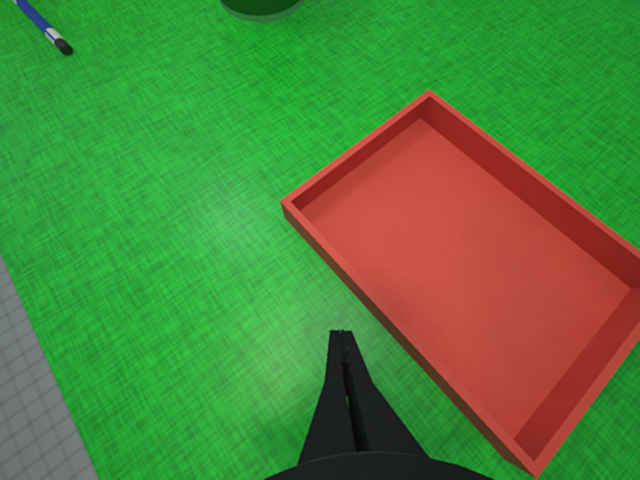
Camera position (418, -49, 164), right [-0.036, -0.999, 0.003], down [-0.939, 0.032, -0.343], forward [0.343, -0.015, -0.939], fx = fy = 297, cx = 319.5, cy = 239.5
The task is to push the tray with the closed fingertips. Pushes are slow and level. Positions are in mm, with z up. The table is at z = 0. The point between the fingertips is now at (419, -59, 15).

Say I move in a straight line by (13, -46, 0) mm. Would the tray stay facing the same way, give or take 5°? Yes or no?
No

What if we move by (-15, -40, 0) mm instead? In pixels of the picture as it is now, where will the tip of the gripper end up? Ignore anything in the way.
(430, 375)

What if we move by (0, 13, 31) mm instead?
(310, 344)
